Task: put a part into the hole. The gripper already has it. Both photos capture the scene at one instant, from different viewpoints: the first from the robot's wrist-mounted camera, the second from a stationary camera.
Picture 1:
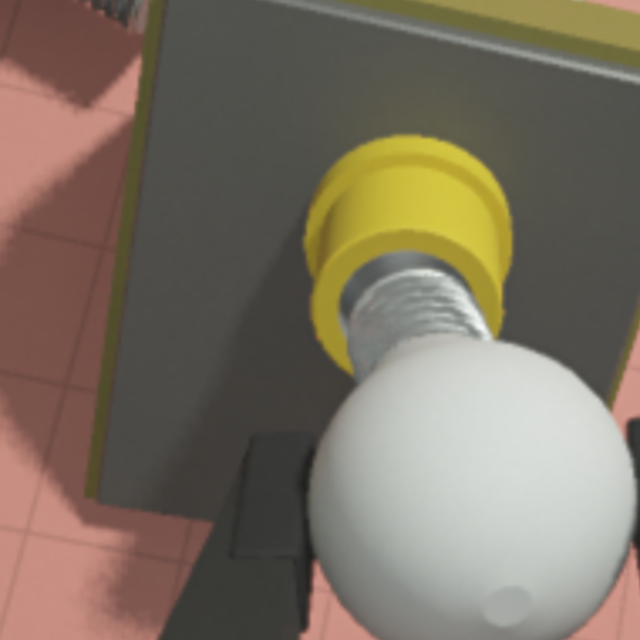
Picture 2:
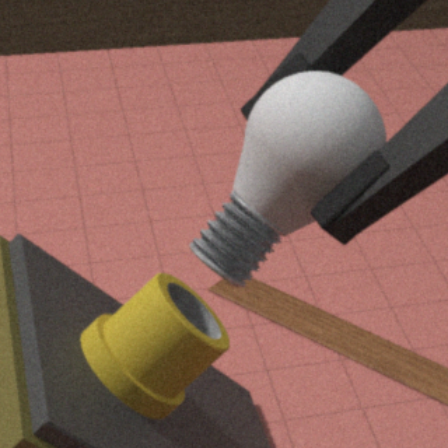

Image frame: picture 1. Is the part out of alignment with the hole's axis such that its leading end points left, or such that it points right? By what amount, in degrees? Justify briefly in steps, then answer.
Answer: Leading end at x=413, y=327
50 mm back along its center line: x=500, y=583
If it were straight, that would be at x=408, y=600
The difference has a component of 91.5 px right
At about 10.69 px/mm, that's 91.5 / 10.69 = 8.6 mm
Its back end leans asin(8.6 / 50) = 10° that way, so its leading end points left
So: Left, 10°
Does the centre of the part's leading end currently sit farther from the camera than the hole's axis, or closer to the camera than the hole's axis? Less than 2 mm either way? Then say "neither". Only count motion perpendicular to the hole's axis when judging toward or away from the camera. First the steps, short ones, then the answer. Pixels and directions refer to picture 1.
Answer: Picture 1: leading end at x=413, y=327, hole at x=407, y=312
Picture 2: leading end at x=216, y=267, hole at x=194, y=310
Let g be the gap along the axis, d the offset away from picture 1's camera, and s the offset to the right in picture 1
s ≈ 0.8 mm
In picture 1 it looks 1.8 mm out along the axis: 0.5 g + 0.87 d = 1.8
In picture 2 it looks 10.7 mm out along the axis: 0.96 g + 0.2 d + 0.21 s = 10.7
Solving: g = 12.0 mm, d = -4.8 mm
So: Closer
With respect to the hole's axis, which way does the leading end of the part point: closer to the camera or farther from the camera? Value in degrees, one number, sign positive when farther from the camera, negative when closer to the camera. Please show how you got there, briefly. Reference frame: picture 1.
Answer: If it were straight, the part would be seen about 31° from end-on
It's seen about 30° from end-on
Its back end leans 31 - 30 = 1° closer to the camera, so its leading end points farther from the camera
So: 1
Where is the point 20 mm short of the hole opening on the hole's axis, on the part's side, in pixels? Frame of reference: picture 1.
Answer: x=405, y=396
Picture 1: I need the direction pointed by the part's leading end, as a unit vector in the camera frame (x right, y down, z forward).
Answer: [-0.23, -0.48, 0.84]
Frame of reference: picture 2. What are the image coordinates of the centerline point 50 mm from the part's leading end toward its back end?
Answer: x=351, y=100
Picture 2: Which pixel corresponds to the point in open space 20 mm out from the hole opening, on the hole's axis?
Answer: x=254, y=255
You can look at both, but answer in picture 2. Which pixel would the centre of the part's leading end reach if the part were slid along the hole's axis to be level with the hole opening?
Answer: x=180, y=300
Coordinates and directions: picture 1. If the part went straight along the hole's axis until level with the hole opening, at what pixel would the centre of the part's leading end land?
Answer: x=414, y=279
